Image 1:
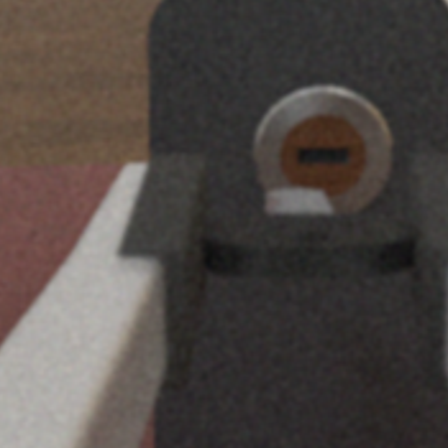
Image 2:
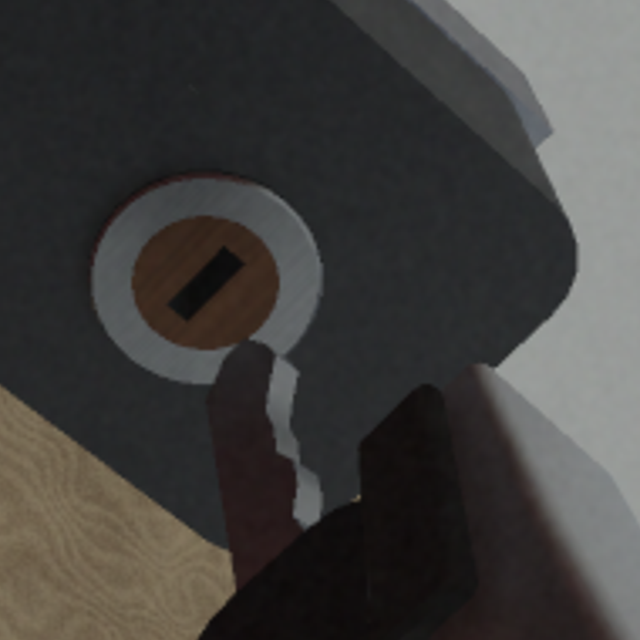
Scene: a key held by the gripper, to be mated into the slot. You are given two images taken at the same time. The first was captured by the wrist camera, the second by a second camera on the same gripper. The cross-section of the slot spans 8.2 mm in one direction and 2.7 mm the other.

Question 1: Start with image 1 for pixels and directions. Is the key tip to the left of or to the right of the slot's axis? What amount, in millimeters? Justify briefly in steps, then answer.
Leading end at (292,197), slot at (323,156)
Gap along the axis ≈ 22.0 mm
Pushed straight in, it lands at (291,155)
Its miss has a component of 31.4 px to the left
Scale that way ≈ 6.29 px/mm
Offset = 31.4 / 6.29 = 5.0 mm
Answer: Left, 5.0 mm
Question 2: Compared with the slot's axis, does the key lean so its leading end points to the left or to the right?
Left
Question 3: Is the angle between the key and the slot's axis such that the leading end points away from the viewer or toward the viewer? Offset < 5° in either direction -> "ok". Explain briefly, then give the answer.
If it were straight, the key would be seen about 17° from end-on
It's seen about 8° from end-on
Its rear end leans 17 - 8 = 9° toward the viewer, so its leading end points away from the viewer
Answer: Away
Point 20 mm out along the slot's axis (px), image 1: (327,193)
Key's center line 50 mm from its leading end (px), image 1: (314,261)
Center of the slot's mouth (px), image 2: (205,284)
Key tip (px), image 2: (245,355)
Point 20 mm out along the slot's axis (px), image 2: (204,383)
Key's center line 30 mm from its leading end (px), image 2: (295,608)
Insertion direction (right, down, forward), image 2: [-0.04, -0.41, 0.91]
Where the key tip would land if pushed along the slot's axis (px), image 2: (242,248)
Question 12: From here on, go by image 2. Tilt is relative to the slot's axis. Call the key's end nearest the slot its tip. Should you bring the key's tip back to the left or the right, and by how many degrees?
The right, 6°
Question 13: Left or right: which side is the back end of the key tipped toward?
Right
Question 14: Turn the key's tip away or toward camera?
away
